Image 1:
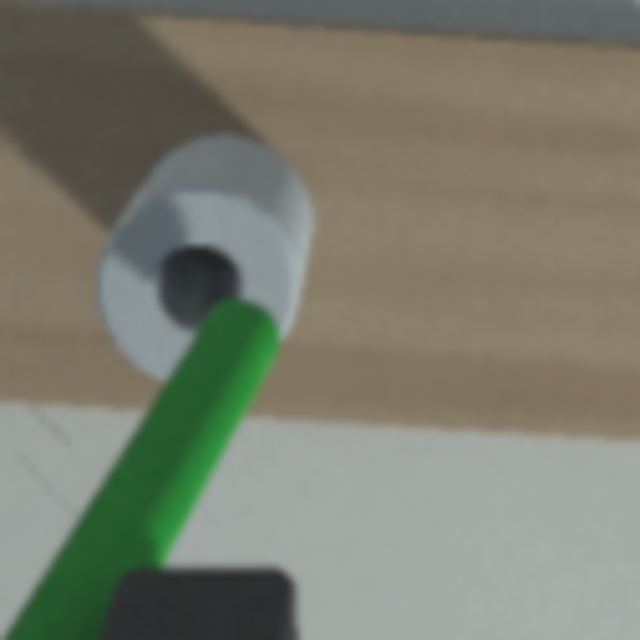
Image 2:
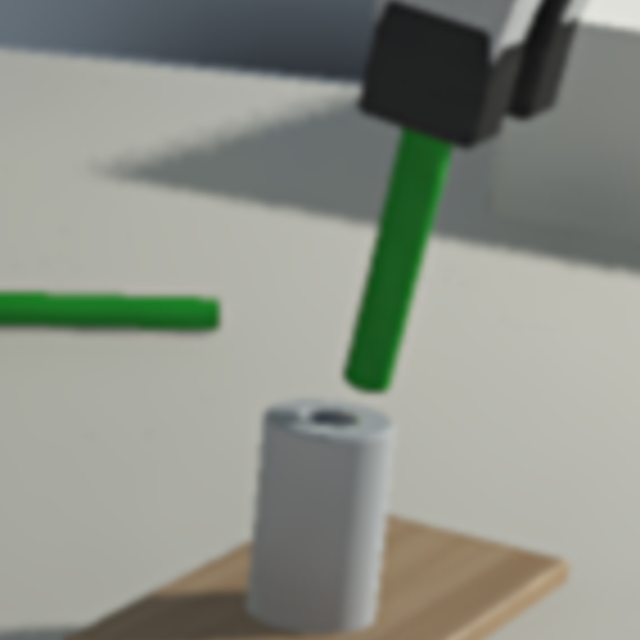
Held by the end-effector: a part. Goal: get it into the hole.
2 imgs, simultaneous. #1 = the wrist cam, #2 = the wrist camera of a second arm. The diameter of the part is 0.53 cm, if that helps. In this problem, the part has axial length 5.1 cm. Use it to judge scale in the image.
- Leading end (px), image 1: (242, 334)
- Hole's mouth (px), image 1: (197, 286)
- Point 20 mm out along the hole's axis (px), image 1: (162, 367)
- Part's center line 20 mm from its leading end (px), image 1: (148, 494)
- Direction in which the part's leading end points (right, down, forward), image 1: [0.17, -0.26, 0.95]
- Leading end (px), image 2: (366, 380)
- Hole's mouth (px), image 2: (329, 417)
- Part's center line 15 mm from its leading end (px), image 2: (398, 254)
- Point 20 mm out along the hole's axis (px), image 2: (348, 228)
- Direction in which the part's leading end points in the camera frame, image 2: [-0.21, 0.74, 0.64]
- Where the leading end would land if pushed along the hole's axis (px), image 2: (362, 414)
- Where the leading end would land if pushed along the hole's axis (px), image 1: (246, 320)

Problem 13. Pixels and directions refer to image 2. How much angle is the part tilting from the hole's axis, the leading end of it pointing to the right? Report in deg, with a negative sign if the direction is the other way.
-7

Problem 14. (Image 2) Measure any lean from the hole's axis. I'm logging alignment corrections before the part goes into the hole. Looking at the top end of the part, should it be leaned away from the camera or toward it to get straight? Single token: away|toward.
away

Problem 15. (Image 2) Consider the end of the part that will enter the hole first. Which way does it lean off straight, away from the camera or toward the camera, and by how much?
Away from the camera, 15°

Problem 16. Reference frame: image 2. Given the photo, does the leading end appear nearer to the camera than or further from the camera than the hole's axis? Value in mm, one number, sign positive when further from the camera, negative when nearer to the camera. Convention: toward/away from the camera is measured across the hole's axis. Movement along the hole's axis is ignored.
2.3

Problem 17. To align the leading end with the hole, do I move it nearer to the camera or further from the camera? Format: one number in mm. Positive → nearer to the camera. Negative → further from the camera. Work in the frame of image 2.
2.3
